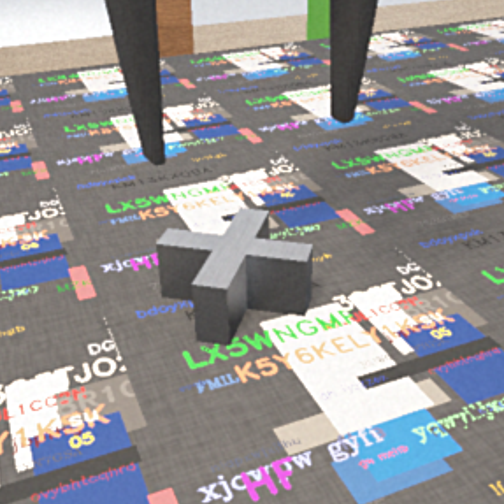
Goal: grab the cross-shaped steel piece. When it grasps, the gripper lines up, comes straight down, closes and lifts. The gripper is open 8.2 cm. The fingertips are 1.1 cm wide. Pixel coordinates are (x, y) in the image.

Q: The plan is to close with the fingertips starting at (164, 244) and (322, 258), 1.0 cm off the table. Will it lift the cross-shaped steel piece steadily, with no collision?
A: Yes.
